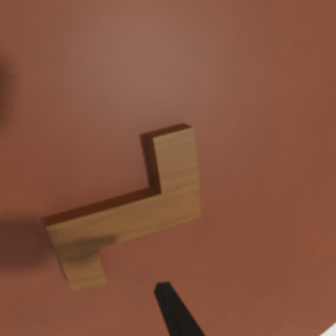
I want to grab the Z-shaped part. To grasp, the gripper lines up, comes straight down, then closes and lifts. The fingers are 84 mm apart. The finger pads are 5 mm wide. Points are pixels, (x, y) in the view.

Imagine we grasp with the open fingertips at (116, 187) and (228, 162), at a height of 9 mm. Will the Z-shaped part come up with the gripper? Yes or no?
Yes
